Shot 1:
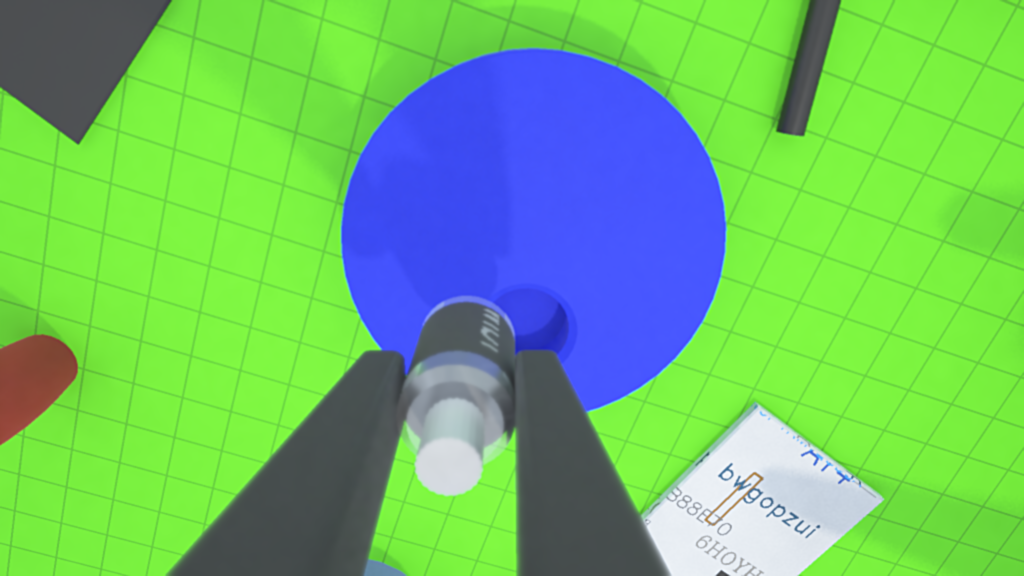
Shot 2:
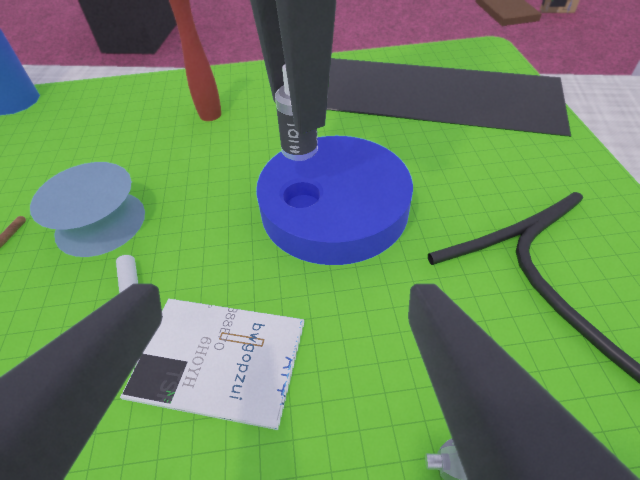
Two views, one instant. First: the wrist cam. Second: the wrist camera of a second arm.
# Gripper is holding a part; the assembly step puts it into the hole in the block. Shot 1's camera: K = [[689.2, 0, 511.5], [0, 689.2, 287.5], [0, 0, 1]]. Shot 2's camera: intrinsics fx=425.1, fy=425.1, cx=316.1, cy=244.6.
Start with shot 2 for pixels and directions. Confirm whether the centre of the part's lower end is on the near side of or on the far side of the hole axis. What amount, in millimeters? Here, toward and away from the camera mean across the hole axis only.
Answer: 14.2 mm to the far side
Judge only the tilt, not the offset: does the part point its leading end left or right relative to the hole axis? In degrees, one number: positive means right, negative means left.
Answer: -1
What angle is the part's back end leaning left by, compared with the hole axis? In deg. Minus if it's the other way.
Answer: -1
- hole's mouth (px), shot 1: (526, 331)
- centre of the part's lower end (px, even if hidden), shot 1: (468, 336)
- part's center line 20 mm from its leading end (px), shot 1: (461, 378)
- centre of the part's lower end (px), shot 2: (299, 151)
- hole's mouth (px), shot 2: (301, 192)
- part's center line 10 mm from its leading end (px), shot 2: (298, 136)
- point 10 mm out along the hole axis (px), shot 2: (299, 178)
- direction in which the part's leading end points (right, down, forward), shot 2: [0.03, 0.64, 0.77]
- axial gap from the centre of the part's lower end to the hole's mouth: 17.1 mm
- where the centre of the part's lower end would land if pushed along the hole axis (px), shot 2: (302, 175)
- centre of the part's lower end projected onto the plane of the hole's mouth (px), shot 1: (472, 307)
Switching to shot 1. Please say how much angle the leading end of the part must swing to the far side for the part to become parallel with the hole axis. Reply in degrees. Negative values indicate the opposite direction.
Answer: -1
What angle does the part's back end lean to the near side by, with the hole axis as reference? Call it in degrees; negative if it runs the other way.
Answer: +1
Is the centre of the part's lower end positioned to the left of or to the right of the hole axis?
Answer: left
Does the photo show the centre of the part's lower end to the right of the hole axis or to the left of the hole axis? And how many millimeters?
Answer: 13.1 mm left
